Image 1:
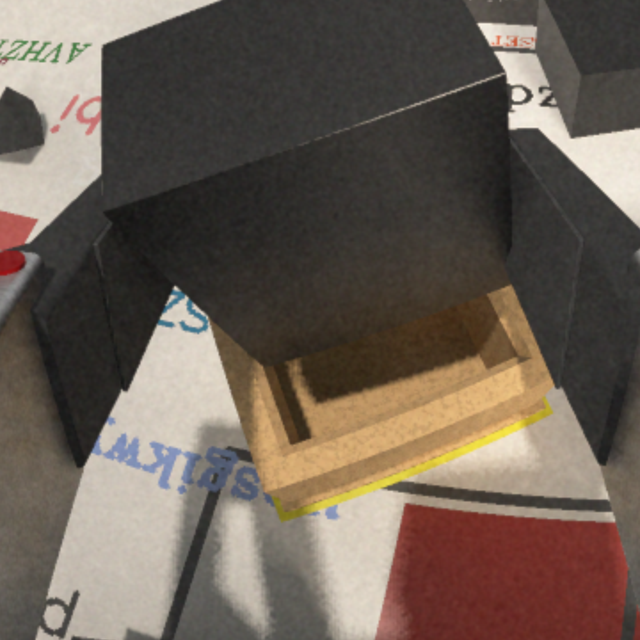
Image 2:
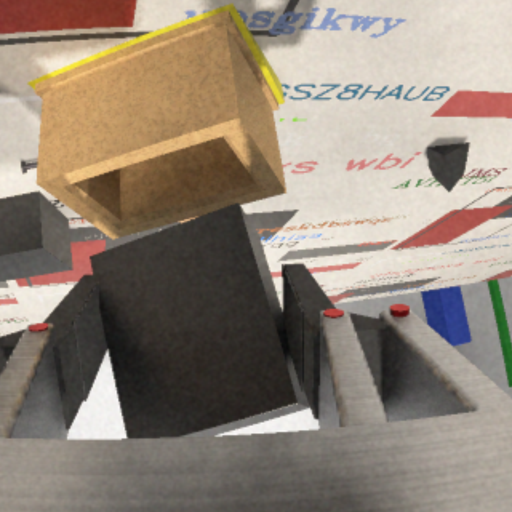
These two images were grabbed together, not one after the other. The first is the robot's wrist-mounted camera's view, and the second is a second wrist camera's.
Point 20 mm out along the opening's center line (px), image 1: x=377, y=301
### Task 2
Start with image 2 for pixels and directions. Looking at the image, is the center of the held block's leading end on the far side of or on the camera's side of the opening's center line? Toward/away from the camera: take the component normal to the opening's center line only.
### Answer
Far side
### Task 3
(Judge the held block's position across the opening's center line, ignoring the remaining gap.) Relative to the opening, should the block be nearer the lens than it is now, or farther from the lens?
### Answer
Nearer
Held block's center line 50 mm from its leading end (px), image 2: x=217, y=402
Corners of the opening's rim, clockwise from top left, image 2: x=71, y=187, x=222, y=140, x=257, y=188, x=120, y=226
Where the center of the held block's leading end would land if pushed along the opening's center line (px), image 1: x=369, y=291
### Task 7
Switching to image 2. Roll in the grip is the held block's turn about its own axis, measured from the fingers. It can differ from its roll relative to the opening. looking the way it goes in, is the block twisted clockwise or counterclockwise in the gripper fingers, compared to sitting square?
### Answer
counterclockwise
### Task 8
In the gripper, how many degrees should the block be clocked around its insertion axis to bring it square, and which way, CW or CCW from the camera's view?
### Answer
14° CW
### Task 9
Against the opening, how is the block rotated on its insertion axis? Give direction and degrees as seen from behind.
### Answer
Clockwise 5°
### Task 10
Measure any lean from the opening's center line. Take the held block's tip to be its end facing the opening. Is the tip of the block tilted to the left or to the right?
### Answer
The tip is tilted to the left.
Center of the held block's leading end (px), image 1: x=367, y=263
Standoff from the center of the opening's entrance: 0.015 m
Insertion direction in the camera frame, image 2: [-0.08, -0.90, 0.42]
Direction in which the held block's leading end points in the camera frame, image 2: [-0.24, -0.89, 0.38]
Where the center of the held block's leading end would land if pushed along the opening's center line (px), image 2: x=174, y=202
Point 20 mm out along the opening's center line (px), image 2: x=169, y=247
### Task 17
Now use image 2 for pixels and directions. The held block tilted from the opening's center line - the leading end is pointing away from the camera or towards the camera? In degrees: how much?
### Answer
Towards, 2 degrees
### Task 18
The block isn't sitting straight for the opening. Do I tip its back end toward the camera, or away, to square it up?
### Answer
Toward
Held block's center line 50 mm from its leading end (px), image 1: x=293, y=96
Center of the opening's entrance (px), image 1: x=379, y=334
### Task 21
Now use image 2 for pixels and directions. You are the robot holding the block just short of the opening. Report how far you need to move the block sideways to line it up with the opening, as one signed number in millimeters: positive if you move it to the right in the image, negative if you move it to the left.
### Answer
-2 mm
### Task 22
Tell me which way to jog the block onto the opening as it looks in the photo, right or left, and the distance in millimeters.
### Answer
Left, 2 millimeters
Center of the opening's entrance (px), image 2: x=165, y=187
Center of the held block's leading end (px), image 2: x=177, y=244
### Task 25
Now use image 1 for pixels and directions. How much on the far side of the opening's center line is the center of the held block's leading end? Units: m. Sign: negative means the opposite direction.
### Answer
+0.010
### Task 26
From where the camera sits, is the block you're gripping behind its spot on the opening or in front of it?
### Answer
Behind
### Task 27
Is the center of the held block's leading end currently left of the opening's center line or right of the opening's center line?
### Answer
Left
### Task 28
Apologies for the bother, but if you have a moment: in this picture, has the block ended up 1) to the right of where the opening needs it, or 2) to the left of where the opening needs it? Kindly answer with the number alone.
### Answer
2
